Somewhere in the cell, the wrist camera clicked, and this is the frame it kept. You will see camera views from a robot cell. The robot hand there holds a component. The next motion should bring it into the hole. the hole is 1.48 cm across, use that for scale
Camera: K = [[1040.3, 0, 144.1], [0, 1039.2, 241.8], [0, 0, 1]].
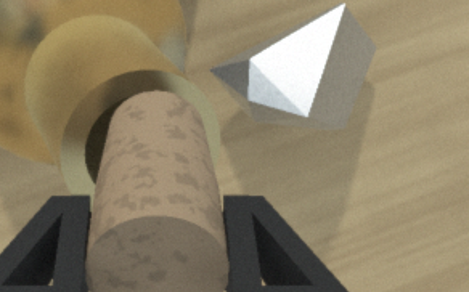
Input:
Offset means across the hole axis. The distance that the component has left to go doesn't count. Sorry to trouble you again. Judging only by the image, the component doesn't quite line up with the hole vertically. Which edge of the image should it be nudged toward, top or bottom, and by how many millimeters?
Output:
Bottom, 4 mm

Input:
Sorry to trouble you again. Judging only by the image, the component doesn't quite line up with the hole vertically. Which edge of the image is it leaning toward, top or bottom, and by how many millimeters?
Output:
Top, 4 mm

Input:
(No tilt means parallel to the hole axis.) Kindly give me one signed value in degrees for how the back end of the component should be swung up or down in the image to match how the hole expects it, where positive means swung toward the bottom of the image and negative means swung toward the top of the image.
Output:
-12.3°

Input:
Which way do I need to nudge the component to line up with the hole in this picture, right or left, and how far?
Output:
Left, 1 mm

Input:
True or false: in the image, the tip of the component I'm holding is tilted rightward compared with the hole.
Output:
True

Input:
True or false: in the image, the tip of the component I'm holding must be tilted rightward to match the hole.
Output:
False

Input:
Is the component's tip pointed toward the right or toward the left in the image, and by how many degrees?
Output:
Toward the right, 15.2°
